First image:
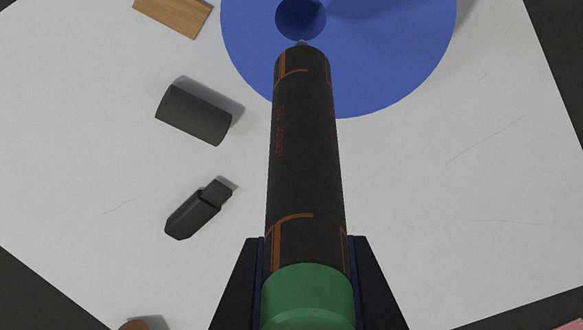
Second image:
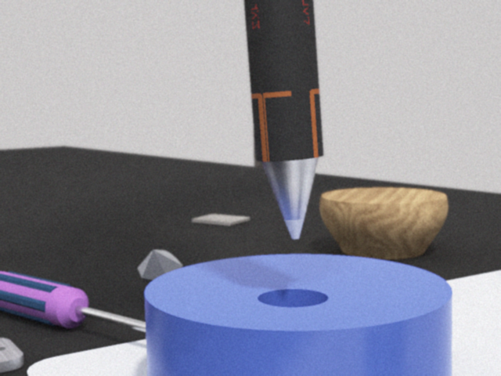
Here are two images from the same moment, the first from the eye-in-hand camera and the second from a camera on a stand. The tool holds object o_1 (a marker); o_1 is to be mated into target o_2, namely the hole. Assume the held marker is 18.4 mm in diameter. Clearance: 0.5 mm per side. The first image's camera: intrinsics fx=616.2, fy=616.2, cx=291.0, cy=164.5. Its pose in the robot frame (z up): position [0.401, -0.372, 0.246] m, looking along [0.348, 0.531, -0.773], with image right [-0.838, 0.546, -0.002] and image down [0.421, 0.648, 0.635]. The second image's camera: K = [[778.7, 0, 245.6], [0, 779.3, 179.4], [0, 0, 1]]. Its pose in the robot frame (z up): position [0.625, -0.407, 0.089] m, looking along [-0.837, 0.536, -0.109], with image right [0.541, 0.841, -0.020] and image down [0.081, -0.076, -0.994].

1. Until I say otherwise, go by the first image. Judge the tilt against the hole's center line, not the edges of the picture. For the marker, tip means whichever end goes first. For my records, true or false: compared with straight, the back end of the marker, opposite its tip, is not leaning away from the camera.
True
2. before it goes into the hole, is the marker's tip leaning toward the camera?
no
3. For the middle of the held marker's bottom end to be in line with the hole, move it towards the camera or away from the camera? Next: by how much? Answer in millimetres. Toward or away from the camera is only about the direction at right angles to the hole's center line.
1 mm towards
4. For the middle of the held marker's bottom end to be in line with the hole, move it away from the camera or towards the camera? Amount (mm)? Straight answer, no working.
1 mm towards
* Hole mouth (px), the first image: (300, 18)
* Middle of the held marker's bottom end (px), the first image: (301, 41)
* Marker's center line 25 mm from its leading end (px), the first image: (302, 75)
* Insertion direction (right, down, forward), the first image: [0.00, -0.63, 0.77]
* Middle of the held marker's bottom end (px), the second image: (295, 238)
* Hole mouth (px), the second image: (292, 297)
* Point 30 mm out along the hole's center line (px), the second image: (291, 189)
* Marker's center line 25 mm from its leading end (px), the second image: (289, 147)
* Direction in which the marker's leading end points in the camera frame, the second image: [0.08, 0.99, 0.11]
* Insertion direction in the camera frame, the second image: [0.02, 0.99, 0.11]
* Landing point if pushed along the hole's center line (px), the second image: (296, 297)
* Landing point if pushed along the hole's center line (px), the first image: (301, 20)
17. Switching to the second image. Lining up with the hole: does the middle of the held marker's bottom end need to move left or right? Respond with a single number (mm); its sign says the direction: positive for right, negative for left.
-1
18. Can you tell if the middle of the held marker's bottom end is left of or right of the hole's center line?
Right
